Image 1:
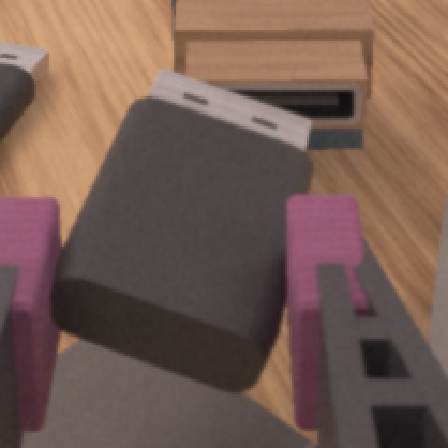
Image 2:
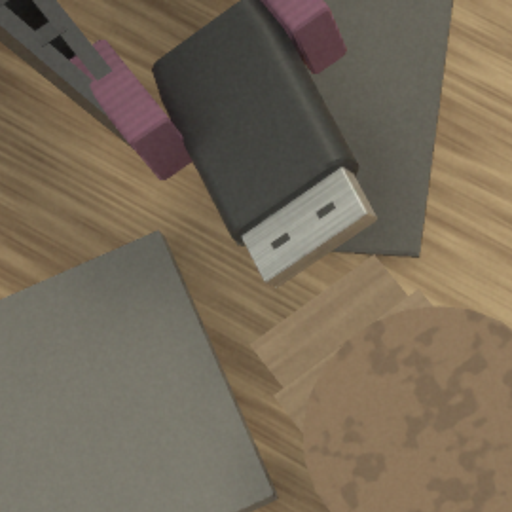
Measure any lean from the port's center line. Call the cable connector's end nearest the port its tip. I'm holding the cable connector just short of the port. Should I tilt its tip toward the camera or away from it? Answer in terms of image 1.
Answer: Toward the camera.

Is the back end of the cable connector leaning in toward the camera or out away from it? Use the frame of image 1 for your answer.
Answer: toward

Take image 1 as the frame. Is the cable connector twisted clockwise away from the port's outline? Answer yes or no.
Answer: Yes

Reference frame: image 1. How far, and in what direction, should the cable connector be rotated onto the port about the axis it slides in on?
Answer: 16 degrees counterclockwise

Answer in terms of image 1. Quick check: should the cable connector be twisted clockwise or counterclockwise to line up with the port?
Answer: counterclockwise

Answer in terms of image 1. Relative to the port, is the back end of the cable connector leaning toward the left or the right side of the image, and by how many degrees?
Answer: Toward the left side, 10 degrees

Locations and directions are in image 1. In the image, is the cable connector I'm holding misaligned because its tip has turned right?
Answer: Yes

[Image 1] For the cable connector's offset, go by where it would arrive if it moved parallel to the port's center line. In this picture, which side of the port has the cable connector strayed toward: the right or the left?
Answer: It has strayed toward the left.

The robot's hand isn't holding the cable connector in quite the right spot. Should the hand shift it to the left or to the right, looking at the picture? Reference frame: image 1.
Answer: It should shift it to the right.

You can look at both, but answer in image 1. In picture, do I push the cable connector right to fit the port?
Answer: Yes

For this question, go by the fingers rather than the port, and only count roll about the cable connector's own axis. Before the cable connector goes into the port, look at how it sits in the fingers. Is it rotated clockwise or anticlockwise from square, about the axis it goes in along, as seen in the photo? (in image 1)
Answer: It's rotated clockwise from square.

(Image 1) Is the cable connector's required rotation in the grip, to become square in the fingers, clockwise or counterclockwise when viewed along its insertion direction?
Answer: Counterclockwise

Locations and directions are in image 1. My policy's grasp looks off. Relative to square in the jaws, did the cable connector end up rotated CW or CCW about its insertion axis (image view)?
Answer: CW

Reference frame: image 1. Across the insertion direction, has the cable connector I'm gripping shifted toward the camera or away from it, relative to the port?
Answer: It has shifted toward the camera.

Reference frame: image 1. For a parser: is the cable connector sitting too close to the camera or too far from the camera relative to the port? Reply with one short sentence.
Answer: It is too close to the camera.

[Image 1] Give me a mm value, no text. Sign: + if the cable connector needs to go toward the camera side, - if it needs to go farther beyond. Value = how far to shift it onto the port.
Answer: -4
